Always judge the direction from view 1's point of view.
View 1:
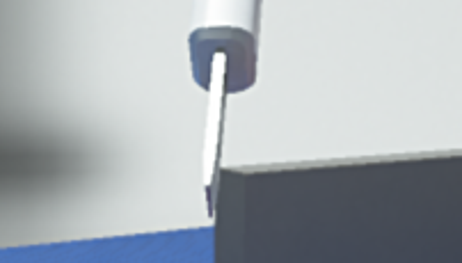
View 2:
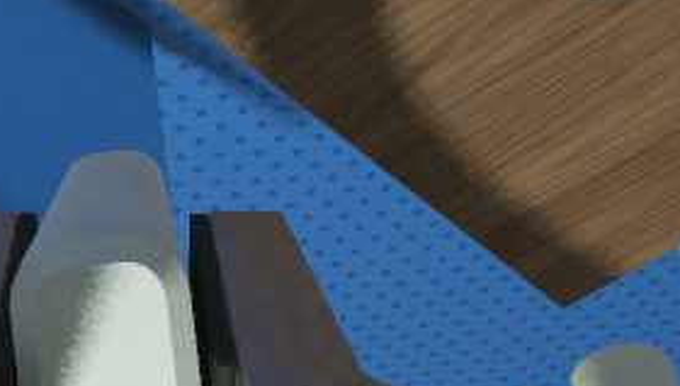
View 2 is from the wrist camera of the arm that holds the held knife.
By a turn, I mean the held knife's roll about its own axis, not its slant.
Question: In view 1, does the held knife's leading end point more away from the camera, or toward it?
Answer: Toward

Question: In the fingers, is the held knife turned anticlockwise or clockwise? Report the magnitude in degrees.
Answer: Clockwise, 7°

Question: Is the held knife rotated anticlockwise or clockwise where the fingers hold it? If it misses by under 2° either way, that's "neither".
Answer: Clockwise
